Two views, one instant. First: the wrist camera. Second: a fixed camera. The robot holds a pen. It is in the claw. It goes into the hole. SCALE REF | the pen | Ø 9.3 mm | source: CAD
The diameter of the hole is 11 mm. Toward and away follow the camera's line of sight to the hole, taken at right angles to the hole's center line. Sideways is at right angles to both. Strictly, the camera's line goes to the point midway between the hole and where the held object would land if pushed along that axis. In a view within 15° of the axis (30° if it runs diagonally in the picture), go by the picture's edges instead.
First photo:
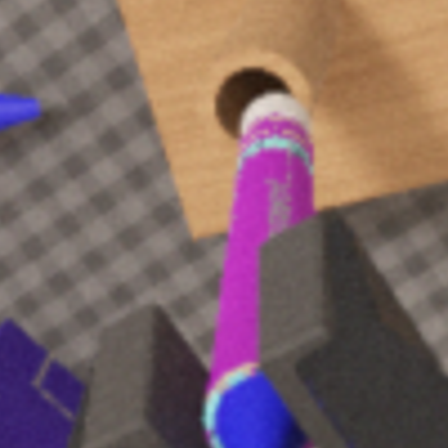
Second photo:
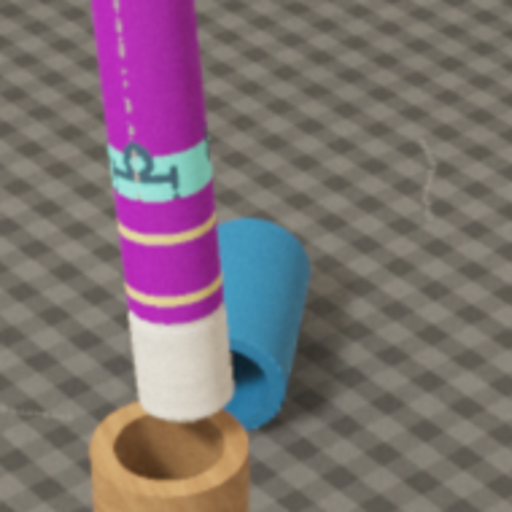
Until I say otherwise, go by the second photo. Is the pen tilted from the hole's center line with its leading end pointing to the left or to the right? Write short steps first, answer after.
Leading end at (187, 402)
30 mm back along its center line: (157, 132)
If it were straight, that would be at (179, 146)
The difference has a component of 21.7 px to the left
At about 10.84 px/mm, that's 21.7 / 10.84 = 2.0 mm
Its rear end leans asin(2.0 / 30) = 4° that way, so its leading end points to the right
Answer: right
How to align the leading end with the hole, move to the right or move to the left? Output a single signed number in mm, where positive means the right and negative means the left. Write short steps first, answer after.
Leading end at (187, 402), hole at (169, 445)
Gap along the axis ≈ 2.7 mm
Pushed straight in, it lands at (188, 423)
Its miss has a component of 19.3 px to the right
Scale that way ≈ 10.13 px/mm
Offset = 19.3 / 10.13 = 1.9 mm
Answer: -1.9
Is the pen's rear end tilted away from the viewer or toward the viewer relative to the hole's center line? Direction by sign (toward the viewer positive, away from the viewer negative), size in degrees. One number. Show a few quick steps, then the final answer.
If it were straight, the pen would be seen about 52° from end-on
It's seen about 57° from end-on
Its rear end leans 57 - 52 = 5° away from the viewer, so its leading end points toward the viewer
Answer: -5
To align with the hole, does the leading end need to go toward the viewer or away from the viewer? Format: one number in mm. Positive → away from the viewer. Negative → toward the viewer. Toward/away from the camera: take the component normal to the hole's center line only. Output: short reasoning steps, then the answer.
The second photo: leading end at (187, 402), hole at (169, 445)
The first photo: leading end at (277, 127), hole at (254, 106)
Let g be the gap along the axis, d the offset away from the second photo's camera, and s the offset to the right in the second photo
s ≈ 1.9 mm
In the second photo it looks 4.2 mm out along the axis: 0.77 g + 0.63 d = 4.2
In the first photo it looks 3.8 mm across the axis (right is positive): 0.93 d + 0.36 s = 3.8
Solving: g = 2.7 mm, d = 3.4 mm
Answer: -3.4
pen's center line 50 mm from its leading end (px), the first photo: (272, 233)
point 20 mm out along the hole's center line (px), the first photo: (236, 151)
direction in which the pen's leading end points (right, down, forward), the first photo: [0.02, -0.37, 0.93]
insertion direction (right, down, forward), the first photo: [0.11, -0.43, 0.90]
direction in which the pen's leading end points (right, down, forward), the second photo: [0.05, 0.86, 0.50]
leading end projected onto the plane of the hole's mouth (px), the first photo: (279, 122)
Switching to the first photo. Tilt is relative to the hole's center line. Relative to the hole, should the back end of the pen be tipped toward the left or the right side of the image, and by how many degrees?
Toward the left side, 4 degrees
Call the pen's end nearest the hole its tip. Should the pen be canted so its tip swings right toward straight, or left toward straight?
Right
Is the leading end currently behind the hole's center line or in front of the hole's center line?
behind
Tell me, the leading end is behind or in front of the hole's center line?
behind
